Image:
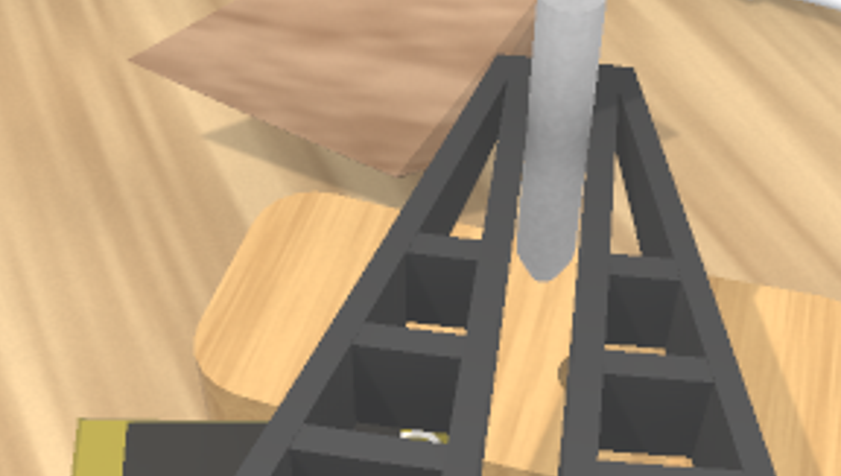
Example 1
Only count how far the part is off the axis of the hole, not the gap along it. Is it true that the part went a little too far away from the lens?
No
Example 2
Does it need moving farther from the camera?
Yes.
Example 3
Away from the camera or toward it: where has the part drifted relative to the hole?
Toward it
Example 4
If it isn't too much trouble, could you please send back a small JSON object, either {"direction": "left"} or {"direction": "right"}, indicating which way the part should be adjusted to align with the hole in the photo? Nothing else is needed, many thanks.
{"direction": "right"}
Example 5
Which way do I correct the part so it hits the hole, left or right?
right
